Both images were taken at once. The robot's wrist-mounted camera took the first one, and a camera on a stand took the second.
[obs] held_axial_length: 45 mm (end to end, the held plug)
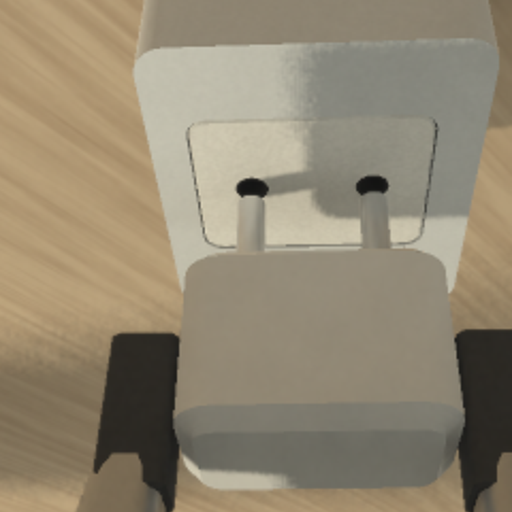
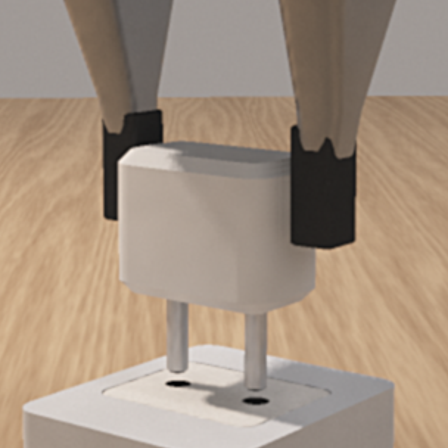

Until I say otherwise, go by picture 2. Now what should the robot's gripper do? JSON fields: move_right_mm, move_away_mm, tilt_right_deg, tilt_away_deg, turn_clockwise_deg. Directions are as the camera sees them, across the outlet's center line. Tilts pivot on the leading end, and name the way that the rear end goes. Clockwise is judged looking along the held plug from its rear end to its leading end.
{"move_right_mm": 0.1, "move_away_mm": 0.1, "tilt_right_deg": 0, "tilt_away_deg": 0, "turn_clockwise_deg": 0}
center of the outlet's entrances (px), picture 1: (312, 187)
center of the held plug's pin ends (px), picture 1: (312, 200)
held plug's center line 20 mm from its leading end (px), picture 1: (314, 304)
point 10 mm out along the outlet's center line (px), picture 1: (312, 236)
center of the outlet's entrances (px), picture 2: (216, 392)
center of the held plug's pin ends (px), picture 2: (215, 379)
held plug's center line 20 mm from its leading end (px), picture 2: (216, 279)
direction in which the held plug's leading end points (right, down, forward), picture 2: [0.00, 0.99, 0.14]
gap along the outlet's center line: 3 mm
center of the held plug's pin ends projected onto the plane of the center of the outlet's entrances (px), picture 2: (215, 392)
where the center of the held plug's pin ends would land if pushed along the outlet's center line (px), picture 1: (312, 188)
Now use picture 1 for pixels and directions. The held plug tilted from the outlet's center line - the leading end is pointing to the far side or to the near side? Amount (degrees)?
0.0 degrees
